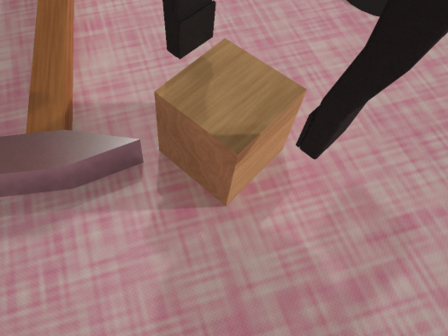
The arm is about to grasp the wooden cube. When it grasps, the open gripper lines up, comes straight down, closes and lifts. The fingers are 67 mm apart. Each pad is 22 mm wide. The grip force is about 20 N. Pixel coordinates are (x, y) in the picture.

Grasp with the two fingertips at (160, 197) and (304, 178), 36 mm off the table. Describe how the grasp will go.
It slips out as the fingers close.
